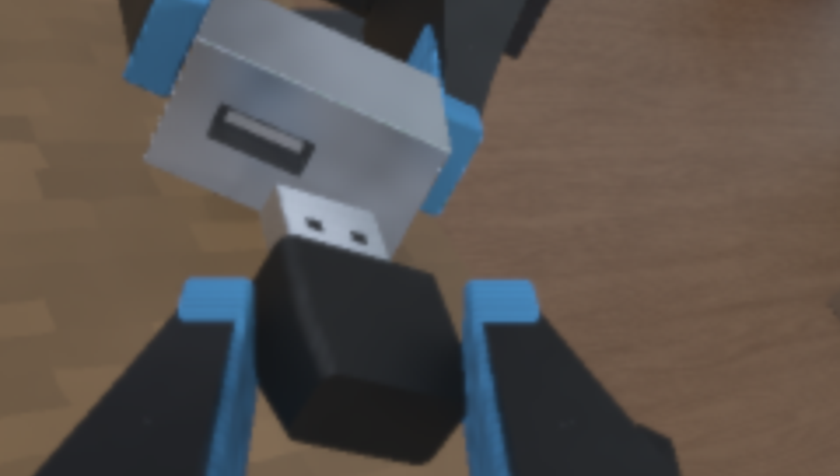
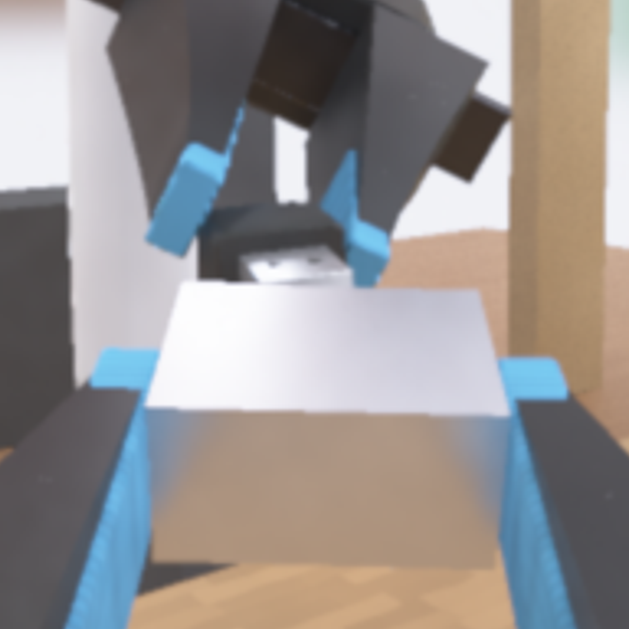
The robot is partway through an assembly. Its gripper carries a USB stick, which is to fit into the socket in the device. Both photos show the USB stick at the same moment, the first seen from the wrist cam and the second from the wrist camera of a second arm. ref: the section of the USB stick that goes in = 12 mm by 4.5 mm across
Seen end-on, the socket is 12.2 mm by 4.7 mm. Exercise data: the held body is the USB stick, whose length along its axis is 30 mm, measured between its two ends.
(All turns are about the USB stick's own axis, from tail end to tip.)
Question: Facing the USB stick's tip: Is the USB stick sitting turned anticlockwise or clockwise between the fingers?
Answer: Anticlockwise
